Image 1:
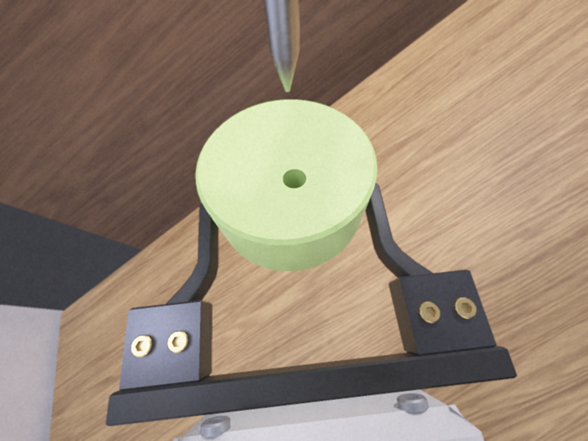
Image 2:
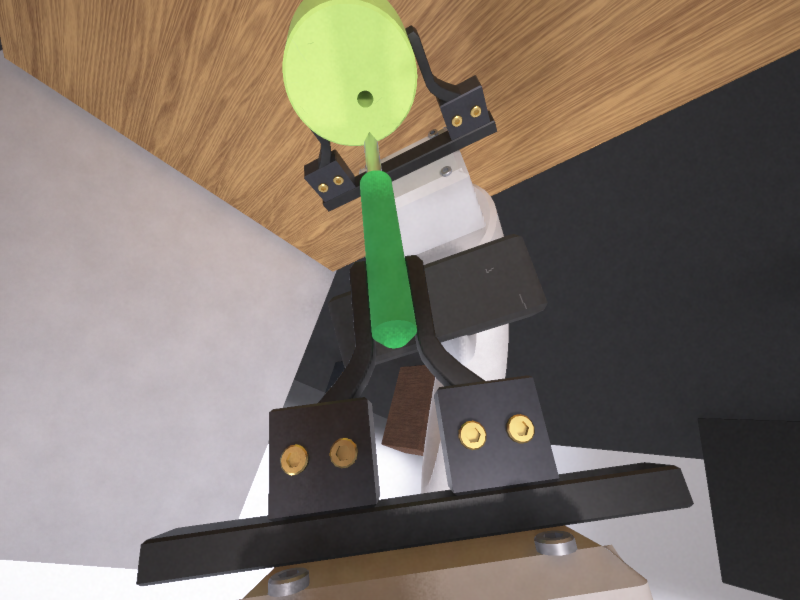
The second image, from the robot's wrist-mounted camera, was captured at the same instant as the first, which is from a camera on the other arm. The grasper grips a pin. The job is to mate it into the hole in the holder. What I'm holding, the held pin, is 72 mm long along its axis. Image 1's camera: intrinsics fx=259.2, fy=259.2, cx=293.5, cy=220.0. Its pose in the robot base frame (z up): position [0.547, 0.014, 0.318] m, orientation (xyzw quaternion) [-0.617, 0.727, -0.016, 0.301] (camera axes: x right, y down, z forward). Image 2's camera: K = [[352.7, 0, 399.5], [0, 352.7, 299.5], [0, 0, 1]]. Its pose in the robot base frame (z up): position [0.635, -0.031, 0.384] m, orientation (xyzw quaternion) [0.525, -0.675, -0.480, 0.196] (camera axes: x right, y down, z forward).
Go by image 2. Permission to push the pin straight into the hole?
Yes. It's lined up and straight, so slide it straight in.
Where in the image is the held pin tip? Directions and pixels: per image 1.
(287, 90)
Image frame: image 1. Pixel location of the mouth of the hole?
(294, 178)
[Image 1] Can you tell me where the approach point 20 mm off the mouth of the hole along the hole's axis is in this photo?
(288, 103)
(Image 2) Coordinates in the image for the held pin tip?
(369, 133)
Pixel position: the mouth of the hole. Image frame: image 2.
(365, 99)
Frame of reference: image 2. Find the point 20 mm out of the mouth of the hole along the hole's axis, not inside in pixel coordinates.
(369, 129)
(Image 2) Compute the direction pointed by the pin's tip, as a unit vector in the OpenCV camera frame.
[-0.12, -0.80, 0.59]
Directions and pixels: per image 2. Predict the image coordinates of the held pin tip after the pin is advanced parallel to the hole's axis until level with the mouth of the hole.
(365, 99)
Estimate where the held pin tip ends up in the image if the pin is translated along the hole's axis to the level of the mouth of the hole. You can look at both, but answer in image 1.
(294, 178)
